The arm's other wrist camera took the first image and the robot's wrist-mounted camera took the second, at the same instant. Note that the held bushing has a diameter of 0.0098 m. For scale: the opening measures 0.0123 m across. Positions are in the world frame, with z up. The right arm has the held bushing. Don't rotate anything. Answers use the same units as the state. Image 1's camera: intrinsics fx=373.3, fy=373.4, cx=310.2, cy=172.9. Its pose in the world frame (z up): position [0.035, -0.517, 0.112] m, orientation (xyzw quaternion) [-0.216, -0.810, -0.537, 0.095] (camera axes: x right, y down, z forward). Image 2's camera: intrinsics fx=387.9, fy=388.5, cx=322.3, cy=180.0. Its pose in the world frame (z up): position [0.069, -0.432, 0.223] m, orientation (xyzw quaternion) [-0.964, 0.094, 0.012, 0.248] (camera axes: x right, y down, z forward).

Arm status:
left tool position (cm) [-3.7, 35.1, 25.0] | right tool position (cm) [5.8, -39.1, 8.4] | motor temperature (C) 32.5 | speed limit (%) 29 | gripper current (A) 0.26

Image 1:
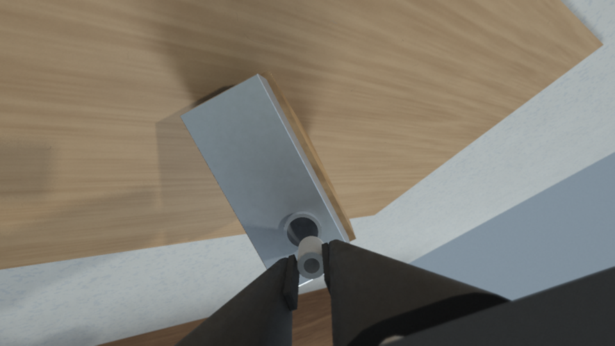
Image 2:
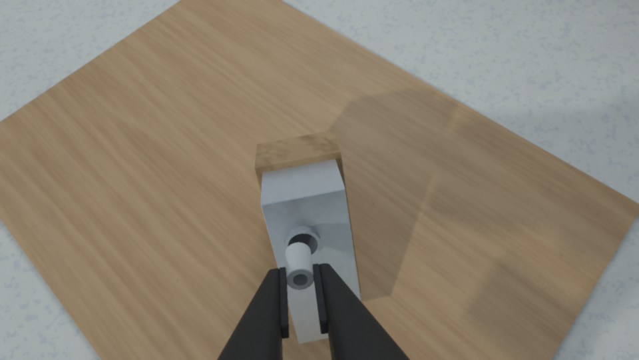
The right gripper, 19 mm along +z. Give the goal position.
[5.8, -39.1, 10.3]

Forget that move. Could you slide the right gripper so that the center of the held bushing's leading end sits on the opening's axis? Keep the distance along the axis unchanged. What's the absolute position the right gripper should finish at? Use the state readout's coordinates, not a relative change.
[6.0, -39.3, 8.0]
